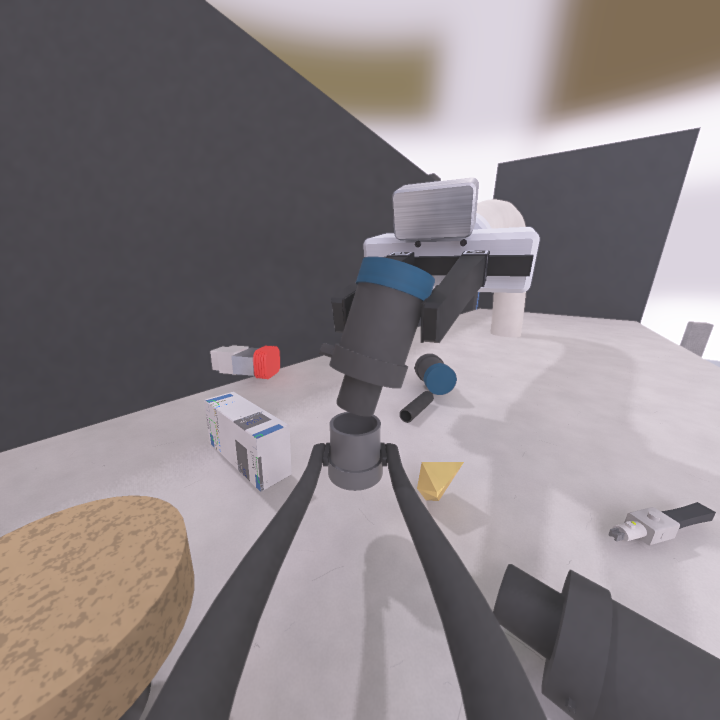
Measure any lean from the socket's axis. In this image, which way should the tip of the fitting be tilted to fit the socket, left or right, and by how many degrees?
Right, 18 degrees
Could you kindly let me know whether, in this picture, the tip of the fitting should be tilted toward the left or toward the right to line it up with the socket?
The tip should be tilted toward the right.
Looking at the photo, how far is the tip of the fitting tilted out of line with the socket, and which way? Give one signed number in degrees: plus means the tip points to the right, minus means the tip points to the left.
-18°
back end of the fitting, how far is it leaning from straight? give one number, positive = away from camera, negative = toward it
+10°
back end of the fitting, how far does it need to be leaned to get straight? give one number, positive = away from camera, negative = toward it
-10°
